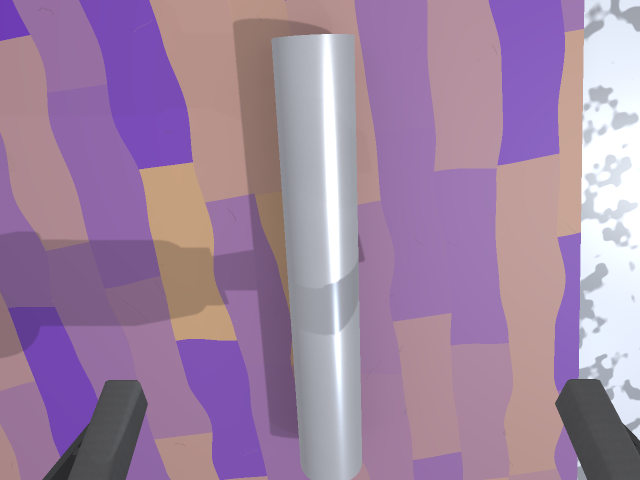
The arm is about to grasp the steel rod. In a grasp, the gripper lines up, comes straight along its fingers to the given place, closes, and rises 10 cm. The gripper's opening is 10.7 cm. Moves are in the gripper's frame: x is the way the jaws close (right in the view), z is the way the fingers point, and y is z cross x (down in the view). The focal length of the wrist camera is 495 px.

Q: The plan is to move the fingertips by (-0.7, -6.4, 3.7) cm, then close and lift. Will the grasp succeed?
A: No
